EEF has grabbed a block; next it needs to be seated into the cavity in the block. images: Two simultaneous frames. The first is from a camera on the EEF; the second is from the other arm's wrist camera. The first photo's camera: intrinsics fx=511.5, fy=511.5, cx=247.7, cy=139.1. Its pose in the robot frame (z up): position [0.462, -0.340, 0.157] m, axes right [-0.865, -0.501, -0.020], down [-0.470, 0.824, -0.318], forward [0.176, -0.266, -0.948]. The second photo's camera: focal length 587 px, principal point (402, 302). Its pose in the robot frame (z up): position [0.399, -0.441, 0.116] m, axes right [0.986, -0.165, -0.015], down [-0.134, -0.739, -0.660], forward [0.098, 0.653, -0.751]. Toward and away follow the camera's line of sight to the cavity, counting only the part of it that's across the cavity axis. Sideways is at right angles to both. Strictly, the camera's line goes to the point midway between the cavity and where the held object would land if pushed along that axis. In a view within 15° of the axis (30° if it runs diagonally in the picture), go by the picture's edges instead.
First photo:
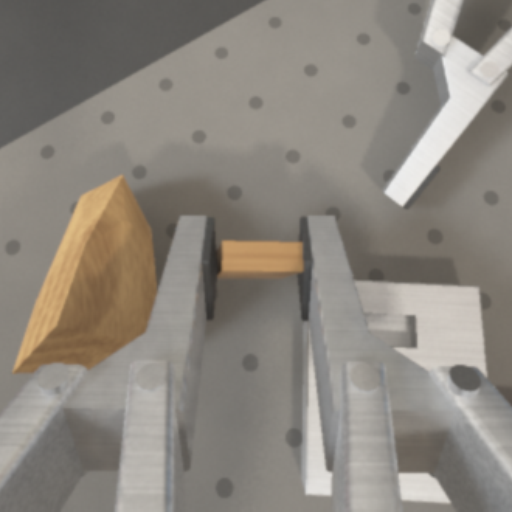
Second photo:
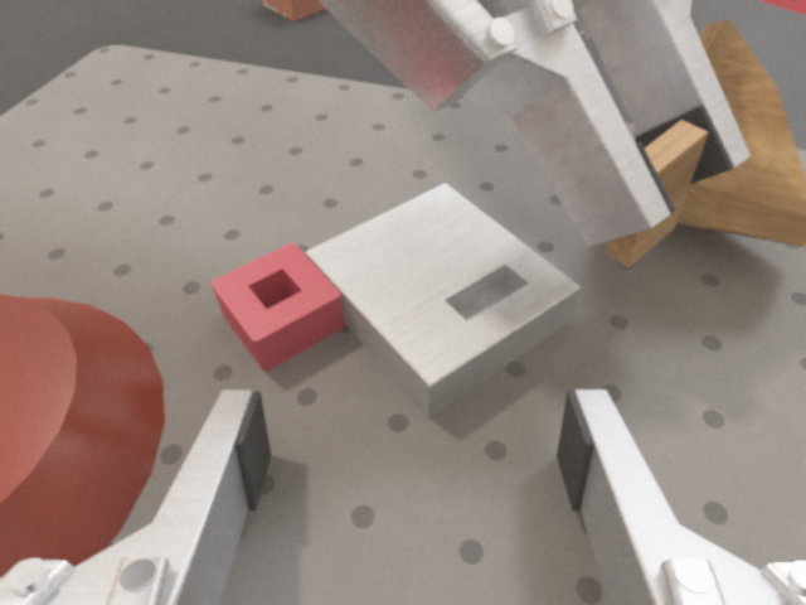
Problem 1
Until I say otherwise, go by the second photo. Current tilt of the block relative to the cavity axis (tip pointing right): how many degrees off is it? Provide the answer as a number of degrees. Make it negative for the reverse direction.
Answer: 4
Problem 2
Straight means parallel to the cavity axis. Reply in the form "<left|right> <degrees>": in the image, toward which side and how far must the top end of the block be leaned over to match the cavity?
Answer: right 4
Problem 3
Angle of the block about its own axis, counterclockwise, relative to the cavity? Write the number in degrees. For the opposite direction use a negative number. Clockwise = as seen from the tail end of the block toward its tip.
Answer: 3
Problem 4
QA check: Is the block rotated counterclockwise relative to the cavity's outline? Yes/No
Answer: Yes
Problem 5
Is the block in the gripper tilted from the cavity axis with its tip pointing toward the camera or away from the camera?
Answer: away
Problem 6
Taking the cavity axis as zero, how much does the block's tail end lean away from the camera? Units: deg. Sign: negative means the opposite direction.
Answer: -7
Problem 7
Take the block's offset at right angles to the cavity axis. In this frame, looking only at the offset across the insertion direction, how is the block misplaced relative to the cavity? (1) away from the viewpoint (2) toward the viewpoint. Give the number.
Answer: 1
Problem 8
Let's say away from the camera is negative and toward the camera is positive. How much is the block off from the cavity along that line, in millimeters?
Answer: -22 mm
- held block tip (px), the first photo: (247, 266)
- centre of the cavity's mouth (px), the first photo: (379, 329)
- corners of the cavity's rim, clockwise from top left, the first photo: (342, 311), (416, 315), (417, 348), (342, 344)
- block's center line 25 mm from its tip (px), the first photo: (261, 257)
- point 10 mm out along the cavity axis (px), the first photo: (388, 331)
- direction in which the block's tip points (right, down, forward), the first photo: [-0.12, 0.31, 0.94]
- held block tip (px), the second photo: (640, 241)
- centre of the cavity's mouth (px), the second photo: (487, 291)
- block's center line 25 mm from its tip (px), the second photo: (664, 158)
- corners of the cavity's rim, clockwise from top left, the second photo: (444, 300), (505, 264), (529, 283), (467, 321)
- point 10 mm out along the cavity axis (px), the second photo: (491, 261)
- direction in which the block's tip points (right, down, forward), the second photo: [0.13, 0.59, 0.80]
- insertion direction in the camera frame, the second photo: [0.01, 0.66, 0.75]
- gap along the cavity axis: 6 mm
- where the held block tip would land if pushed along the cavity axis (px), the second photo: (633, 260)
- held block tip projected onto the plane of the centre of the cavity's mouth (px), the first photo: (248, 268)
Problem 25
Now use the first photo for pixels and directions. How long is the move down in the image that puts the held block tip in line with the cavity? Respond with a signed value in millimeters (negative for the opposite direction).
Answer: 16
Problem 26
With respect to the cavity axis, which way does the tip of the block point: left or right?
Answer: left
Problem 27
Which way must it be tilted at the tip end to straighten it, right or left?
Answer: right
